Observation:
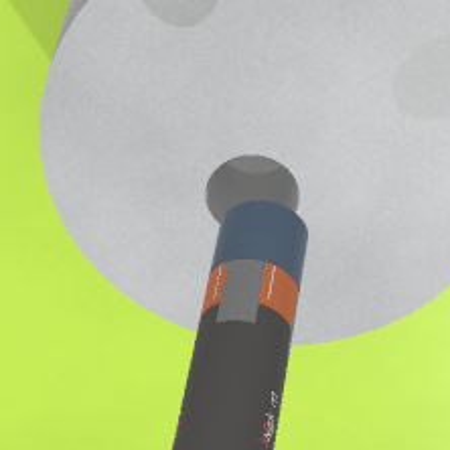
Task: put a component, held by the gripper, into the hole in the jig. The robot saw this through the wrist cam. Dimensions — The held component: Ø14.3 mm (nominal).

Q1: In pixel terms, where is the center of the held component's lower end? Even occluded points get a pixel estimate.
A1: [264, 228]
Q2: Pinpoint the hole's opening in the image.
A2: [252, 196]
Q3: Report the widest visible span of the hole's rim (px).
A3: 94 px
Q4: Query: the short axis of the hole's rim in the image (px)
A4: 80 px
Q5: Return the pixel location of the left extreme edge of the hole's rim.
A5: [205, 193]
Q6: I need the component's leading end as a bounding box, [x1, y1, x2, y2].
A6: [226, 200, 302, 254]
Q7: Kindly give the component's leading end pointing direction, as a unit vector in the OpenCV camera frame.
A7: [0.16, -0.83, 0.53]
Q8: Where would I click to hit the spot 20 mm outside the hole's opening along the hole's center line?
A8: [247, 262]
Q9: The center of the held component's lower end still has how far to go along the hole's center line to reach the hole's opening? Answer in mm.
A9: 27 mm
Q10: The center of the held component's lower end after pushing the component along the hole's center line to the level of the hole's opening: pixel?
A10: [269, 138]
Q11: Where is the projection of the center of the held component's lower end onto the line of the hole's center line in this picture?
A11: [245, 287]
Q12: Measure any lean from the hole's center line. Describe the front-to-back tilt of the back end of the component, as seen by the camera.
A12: Leaning away from the camera
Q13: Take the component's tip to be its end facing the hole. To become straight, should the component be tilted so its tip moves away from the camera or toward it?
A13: It should be tilted so its tip moves away from the camera.
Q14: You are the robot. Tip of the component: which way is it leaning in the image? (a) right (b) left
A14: a
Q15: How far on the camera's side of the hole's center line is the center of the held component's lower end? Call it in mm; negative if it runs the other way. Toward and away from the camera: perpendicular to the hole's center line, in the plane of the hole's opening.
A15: 12
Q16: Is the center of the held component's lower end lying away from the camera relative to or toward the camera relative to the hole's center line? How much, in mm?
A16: Toward, 12 mm
